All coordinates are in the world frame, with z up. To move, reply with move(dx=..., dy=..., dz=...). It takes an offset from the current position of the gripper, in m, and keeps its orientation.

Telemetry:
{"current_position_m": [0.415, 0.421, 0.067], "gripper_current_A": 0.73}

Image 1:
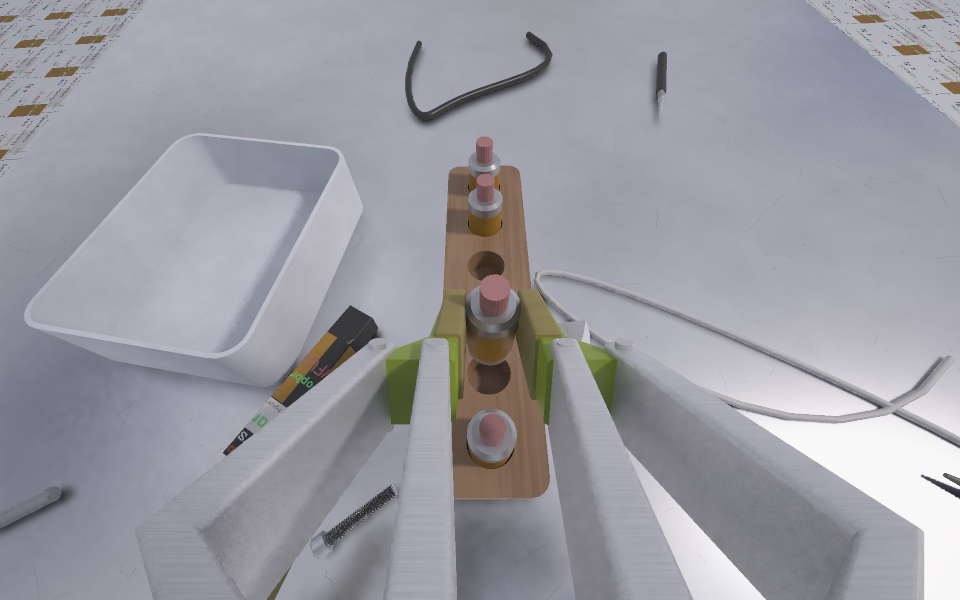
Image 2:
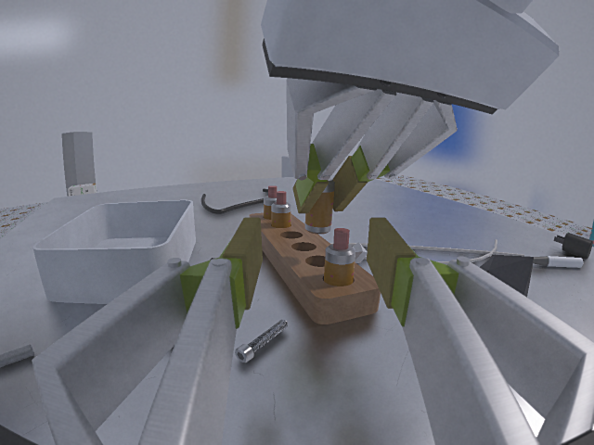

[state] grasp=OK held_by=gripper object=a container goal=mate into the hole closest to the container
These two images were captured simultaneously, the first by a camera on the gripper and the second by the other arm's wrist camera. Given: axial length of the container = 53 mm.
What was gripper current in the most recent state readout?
0.73 A
